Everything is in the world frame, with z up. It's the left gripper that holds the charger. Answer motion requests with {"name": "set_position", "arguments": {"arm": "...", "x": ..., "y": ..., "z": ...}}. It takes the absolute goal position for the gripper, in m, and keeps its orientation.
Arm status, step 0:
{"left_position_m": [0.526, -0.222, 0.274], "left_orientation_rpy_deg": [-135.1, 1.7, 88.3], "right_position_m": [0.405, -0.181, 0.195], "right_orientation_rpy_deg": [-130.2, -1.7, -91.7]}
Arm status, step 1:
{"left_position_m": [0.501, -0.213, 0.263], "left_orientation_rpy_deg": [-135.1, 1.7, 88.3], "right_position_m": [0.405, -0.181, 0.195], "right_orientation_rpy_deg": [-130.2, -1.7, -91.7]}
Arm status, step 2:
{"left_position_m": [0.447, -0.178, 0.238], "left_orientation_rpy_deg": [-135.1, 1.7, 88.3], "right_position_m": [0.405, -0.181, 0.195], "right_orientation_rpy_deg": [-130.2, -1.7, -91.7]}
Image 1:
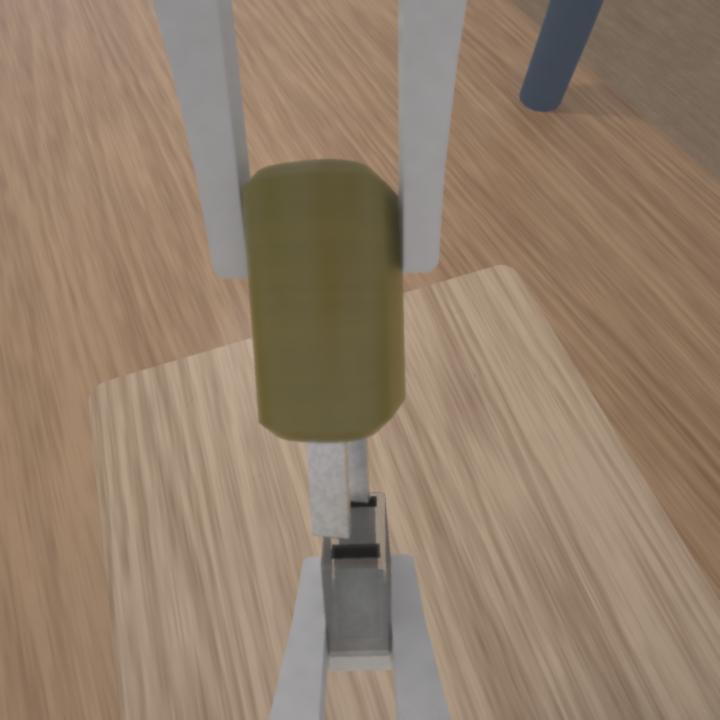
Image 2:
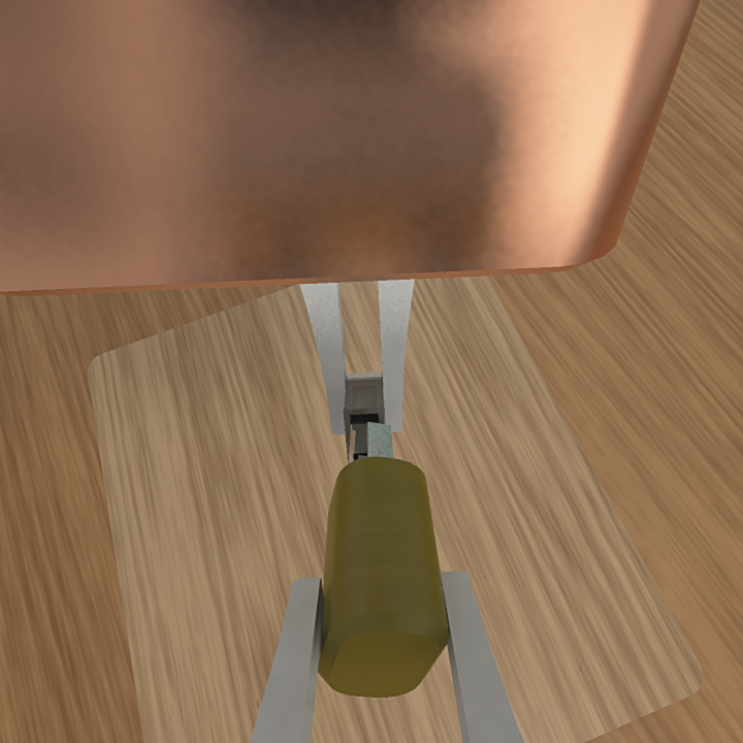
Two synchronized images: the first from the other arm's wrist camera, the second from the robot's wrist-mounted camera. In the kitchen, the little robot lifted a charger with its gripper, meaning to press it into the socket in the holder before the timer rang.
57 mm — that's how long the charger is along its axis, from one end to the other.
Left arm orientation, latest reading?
[-135.1, 1.7, 88.3]
